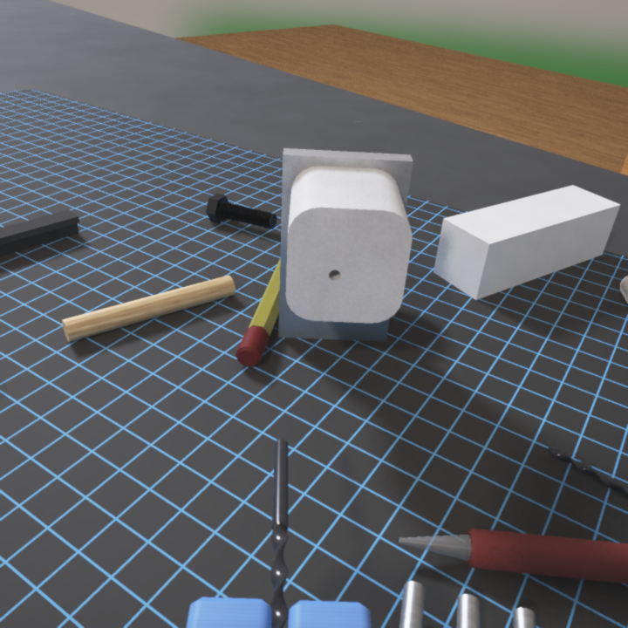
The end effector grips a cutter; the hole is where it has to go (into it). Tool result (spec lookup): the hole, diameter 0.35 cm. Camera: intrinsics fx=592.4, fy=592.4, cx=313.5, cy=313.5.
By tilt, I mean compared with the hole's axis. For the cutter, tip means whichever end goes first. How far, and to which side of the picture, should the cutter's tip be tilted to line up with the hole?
2° to the right
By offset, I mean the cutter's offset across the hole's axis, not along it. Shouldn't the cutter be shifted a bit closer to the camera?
Yes
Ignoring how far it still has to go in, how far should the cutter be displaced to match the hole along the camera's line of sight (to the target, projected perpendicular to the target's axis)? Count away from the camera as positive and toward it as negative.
-12.4 mm
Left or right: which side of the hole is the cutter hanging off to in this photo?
left
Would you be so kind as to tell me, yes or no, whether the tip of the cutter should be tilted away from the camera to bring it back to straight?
No
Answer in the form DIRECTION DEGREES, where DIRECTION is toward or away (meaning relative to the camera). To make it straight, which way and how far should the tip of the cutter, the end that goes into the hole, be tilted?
toward 8
